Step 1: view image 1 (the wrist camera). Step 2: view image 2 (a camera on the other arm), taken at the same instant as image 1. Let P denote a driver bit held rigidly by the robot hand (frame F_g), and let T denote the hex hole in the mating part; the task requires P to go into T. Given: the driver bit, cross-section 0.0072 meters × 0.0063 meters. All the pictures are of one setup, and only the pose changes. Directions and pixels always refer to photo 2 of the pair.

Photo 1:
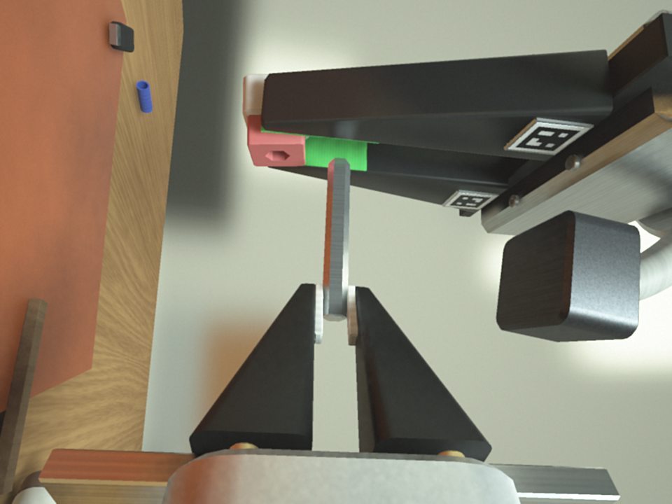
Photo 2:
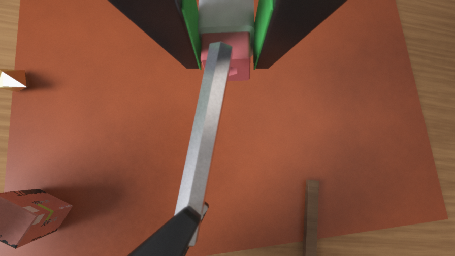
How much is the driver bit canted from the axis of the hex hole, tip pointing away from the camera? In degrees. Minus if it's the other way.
-5
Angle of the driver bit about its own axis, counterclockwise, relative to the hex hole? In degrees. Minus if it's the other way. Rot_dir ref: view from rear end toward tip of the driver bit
-1
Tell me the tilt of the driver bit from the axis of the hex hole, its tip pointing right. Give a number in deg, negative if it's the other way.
+10
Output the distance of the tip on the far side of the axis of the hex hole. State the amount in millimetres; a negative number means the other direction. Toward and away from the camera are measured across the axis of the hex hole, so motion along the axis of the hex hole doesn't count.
-19.9
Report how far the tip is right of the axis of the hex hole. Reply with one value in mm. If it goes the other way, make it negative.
-1.7
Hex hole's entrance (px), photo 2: x=227, y=71
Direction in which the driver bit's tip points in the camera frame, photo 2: [0.18, -0.97, 0.14]

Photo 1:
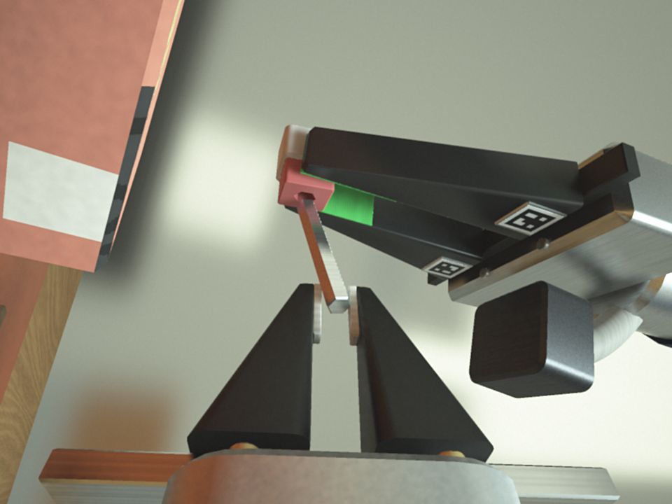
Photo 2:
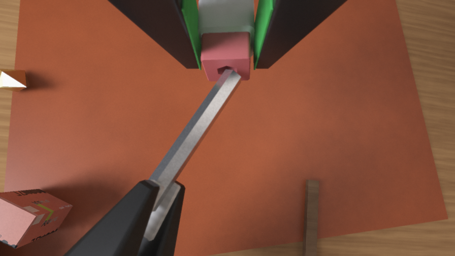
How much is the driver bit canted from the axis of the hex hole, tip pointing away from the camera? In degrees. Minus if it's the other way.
+6
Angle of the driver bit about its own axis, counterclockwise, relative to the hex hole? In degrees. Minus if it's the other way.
+1
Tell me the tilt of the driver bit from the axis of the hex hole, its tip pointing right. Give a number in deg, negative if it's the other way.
+31
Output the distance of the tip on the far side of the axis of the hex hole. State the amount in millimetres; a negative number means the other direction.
-1.2
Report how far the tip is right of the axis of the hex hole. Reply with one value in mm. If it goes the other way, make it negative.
+2.5
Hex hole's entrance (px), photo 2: x=227, y=71
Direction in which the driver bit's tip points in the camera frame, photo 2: [0.52, -0.81, 0.27]

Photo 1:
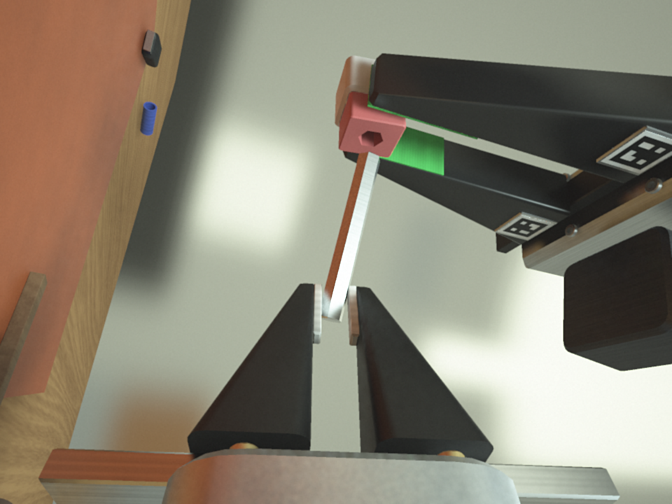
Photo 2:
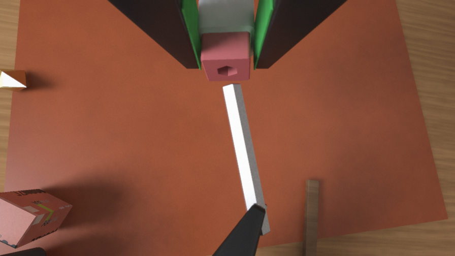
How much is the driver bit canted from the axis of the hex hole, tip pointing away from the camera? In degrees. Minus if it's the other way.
-9
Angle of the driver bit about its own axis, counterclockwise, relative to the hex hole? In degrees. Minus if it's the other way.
-10
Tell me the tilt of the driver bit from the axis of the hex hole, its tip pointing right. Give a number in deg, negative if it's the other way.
-11
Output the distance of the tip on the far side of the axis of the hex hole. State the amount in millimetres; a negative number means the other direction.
-0.1
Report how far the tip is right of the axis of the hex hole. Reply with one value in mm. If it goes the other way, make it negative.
+1.3
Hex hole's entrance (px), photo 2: x=227, y=71
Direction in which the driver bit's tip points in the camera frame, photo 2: [-0.19, -0.98, 0.06]

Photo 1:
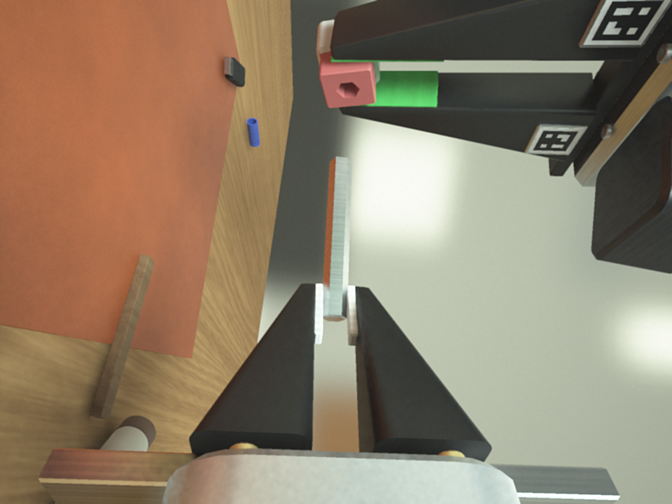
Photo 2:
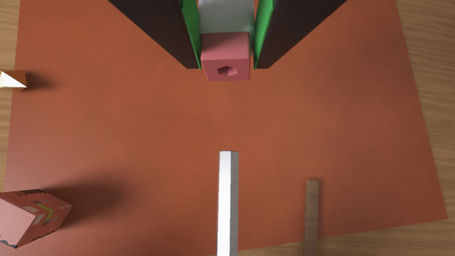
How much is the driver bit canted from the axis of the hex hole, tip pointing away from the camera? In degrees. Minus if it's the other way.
0
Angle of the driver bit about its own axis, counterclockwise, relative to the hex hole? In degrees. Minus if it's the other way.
-16
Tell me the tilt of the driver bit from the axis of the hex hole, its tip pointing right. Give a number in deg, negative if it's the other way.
+1
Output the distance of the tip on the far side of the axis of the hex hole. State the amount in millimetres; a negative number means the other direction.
+1.6
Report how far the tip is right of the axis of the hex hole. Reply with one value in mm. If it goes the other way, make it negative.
+0.6
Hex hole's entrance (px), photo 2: x=227, y=71
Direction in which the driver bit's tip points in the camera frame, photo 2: [0.02, -0.97, 0.22]

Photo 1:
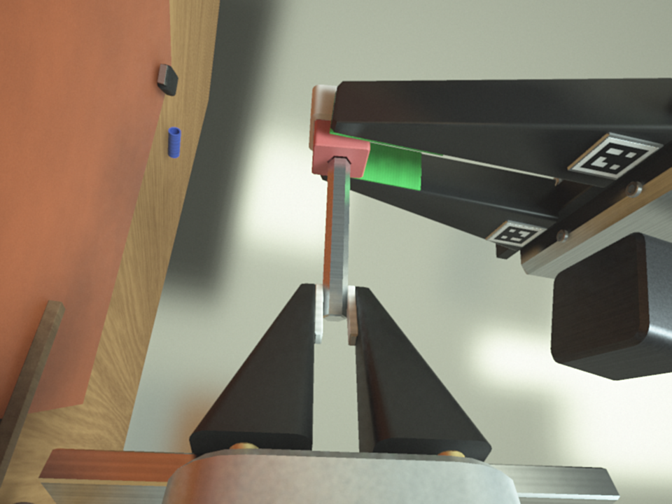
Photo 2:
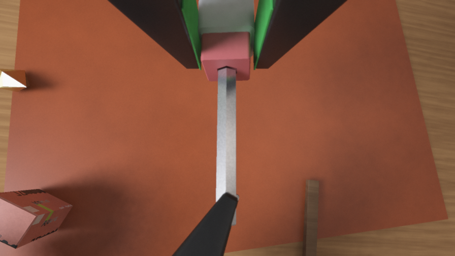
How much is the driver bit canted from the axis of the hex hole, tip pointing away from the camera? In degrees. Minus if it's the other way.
0
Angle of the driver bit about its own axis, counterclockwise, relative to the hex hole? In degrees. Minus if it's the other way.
0
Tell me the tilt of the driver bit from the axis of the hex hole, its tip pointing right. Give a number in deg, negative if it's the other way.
0
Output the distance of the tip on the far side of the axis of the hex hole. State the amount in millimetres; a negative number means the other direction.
0.0
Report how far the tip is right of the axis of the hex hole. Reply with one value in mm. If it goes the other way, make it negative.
0.0
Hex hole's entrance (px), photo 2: x=227, y=71
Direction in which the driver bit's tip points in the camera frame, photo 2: [0.01, -0.97, 0.23]

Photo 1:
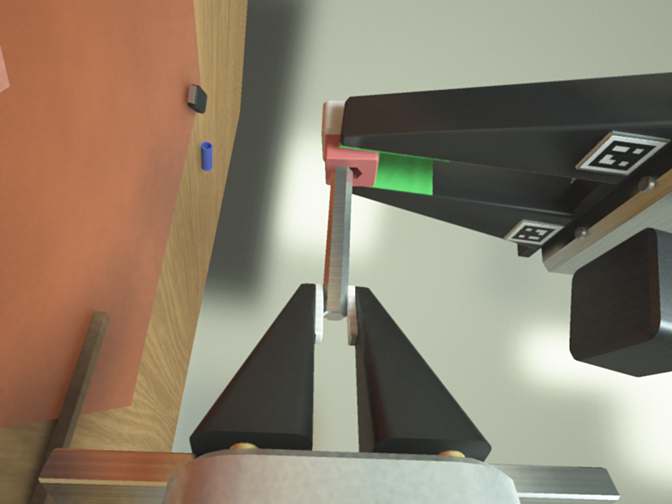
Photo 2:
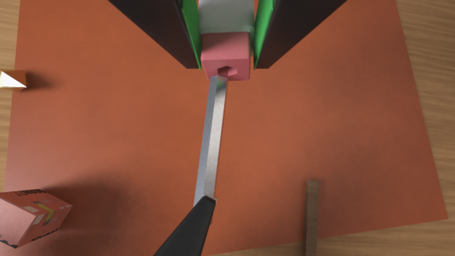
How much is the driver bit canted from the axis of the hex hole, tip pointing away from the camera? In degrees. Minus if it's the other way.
-2
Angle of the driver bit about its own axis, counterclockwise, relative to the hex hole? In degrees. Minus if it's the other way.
+3
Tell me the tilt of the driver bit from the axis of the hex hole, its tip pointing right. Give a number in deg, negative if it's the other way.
+6
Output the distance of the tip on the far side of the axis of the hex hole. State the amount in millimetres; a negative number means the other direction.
+3.2
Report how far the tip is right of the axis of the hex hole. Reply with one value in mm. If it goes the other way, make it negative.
-2.7
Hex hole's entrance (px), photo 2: x=227, y=71
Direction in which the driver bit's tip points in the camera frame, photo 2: [0.11, -0.97, 0.20]
